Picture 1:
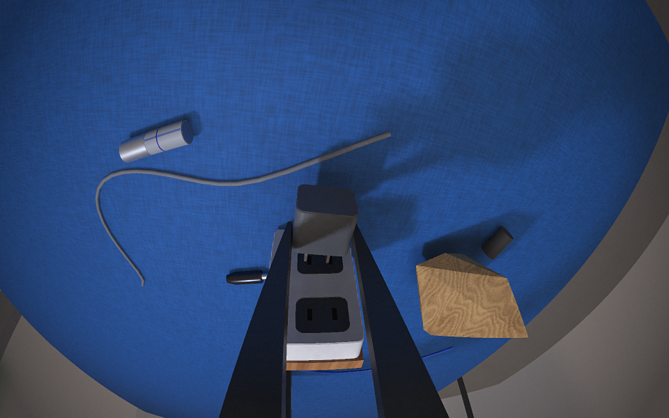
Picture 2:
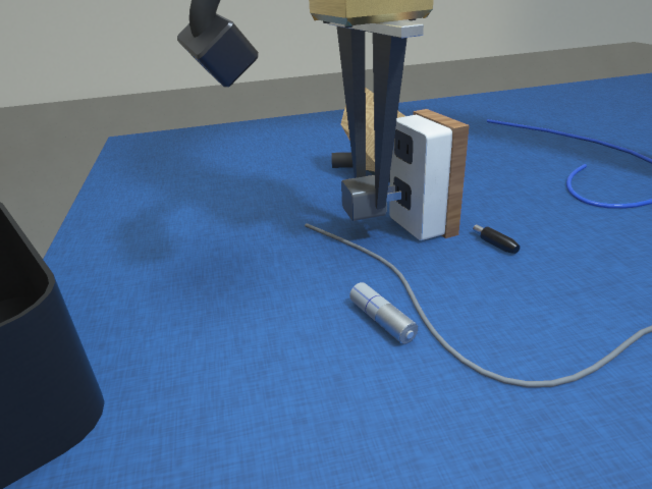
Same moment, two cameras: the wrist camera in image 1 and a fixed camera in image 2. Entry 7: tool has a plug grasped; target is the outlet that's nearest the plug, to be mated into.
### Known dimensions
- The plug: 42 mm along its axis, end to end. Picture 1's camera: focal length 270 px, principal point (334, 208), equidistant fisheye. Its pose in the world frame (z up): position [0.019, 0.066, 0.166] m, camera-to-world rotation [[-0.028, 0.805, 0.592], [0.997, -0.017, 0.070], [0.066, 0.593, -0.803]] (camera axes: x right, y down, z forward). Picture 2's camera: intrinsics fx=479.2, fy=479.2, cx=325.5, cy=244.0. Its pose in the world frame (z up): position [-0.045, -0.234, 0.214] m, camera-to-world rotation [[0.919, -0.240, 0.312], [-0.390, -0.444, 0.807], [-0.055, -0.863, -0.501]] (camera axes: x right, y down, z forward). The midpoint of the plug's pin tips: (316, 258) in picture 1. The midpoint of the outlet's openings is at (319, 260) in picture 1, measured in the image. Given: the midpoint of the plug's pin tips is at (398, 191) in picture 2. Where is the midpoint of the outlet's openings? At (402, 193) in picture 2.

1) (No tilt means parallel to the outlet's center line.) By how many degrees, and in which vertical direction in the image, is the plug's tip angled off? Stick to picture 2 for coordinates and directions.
3.6° down

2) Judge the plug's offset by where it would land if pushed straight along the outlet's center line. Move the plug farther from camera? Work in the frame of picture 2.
Yes

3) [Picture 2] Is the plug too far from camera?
No

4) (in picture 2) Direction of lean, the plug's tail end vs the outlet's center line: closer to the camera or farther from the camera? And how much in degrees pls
farther, 7.5°

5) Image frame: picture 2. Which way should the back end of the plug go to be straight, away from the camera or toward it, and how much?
Toward the camera, 7.5 degrees.

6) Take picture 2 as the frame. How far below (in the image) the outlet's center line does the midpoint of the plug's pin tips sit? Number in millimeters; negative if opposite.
-1.8

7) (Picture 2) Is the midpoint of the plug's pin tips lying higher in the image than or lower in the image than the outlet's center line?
higher

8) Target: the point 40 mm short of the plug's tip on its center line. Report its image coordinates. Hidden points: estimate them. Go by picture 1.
(326, 202)

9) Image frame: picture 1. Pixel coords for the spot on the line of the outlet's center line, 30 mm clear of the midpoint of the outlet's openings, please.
(319, 221)

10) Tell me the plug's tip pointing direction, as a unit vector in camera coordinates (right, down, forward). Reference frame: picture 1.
[-0.17, 0.80, 0.57]

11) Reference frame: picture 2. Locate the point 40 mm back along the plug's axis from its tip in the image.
(349, 200)

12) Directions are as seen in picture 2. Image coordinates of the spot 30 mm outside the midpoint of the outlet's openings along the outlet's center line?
(368, 201)

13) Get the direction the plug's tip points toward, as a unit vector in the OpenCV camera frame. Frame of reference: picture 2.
[0.97, -0.18, 0.19]

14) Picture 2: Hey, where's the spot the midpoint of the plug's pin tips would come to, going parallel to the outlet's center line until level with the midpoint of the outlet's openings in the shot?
(403, 190)

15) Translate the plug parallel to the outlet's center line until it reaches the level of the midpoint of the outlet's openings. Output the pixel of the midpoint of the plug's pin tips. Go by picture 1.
(316, 264)
